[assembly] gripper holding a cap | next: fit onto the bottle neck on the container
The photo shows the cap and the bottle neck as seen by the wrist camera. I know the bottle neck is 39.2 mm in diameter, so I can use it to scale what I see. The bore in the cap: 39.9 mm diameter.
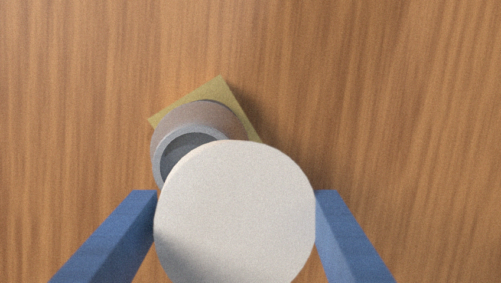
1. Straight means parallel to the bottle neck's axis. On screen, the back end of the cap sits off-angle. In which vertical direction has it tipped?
Up

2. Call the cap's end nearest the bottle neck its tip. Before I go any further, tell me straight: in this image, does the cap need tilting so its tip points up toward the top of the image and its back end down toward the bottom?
Yes

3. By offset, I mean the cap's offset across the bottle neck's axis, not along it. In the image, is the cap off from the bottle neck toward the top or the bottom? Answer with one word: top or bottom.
bottom

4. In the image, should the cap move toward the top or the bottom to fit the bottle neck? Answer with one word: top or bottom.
top

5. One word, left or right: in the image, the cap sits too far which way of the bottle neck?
right

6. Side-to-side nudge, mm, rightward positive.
-13.4 mm

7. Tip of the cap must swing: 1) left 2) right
2

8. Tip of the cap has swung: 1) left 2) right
1
